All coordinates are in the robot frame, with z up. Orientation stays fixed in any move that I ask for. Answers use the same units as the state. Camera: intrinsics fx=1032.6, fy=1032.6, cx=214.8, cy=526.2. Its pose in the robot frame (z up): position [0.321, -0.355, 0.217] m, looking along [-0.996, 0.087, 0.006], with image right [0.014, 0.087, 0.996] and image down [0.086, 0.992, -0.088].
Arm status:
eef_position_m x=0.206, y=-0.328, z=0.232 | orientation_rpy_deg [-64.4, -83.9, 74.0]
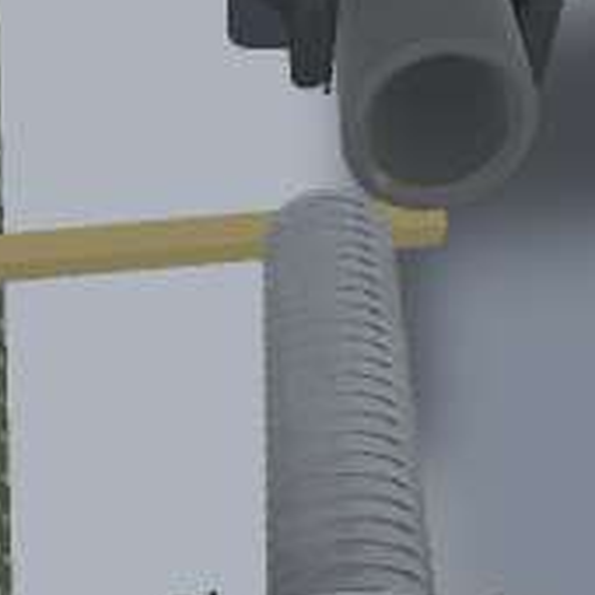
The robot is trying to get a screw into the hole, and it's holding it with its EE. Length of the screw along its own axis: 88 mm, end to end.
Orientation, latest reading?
[-64.4, -83.9, 74.0]
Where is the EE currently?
x=0.206, y=-0.328, z=0.232
